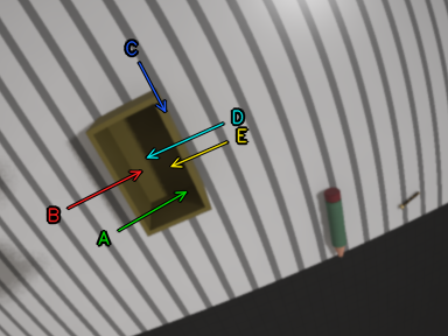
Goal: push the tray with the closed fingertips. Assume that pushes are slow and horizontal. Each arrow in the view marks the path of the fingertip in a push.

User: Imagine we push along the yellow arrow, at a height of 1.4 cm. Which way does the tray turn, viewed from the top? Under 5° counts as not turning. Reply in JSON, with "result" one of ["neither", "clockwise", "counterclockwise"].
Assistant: {"result": "clockwise"}
